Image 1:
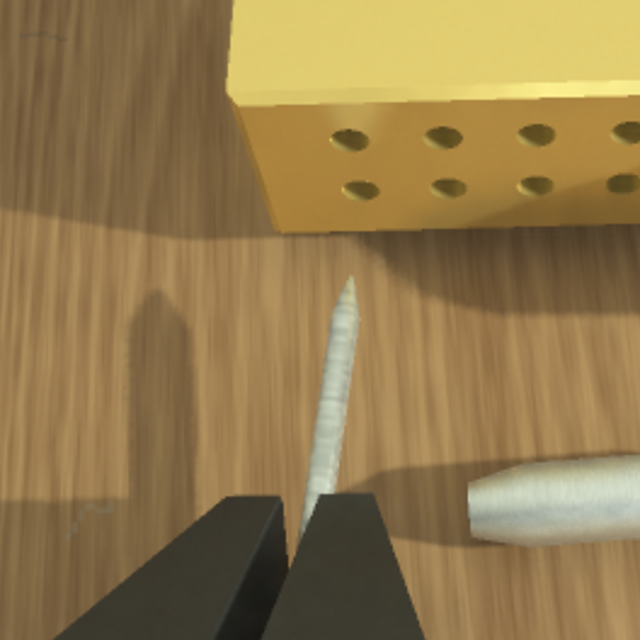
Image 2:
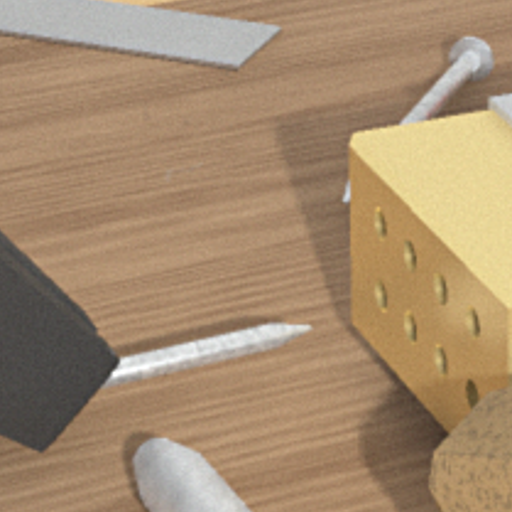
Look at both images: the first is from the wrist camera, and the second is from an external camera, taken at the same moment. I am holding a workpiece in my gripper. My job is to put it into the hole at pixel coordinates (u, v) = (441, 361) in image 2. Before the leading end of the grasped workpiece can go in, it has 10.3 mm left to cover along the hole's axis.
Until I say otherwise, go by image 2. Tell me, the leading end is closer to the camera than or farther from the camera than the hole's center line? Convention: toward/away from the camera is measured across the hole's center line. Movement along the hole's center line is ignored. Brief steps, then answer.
Image 2: leading end at (311, 327), hole at (441, 361)
Image 1: leading end at (350, 276), hole at (536, 186)
Let g be the gap along the axis, d the offset away from image 2's camera, and s the offset downward in image 2
s ≈ -8.2 mm
In image 2 it looks 17.4 mm out along the axis: 0.94 g + 0.34 d = 17.4
In image 1 it looks -23.9 mm across the axis (right is positive): -0.89 d + 0.46 s = -23.9
Solving: g = 10.3 mm, d = 22.6 mm
So: Farther
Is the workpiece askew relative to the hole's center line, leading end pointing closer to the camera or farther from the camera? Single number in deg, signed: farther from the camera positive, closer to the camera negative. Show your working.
Leading end at (311, 327)
20 mm back along its center line: (176, 358)
If it were straight, that would be at (179, 352)
The difference has a component of 6.0 px farther from the camera
At about 1.92 px/mm, that's 6.0 / 1.92 = 3.1 mm
Its back end leans asin(3.1 / 20) = 9° that way, so its leading end points closer to the camera
So: -9
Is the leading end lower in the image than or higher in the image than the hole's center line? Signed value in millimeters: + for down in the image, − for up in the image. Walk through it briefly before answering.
Leading end at (311, 327), hole at (441, 361)
Gap along the axis ≈ 10.3 mm
Pushed straight in, it lands at (377, 314)
Its miss has a component of 57.7 px up in the image
Scale that way ≈ 7.07 px/mm
Offset = 57.7 / 7.07 = 8.2 mm
So: -8.2
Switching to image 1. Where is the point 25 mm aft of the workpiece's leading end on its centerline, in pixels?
(323, 468)
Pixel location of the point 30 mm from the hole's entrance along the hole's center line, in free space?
(543, 403)
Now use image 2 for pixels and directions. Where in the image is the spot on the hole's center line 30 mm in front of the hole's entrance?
(237, 401)
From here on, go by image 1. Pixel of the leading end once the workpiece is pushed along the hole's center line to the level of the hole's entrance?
(353, 206)
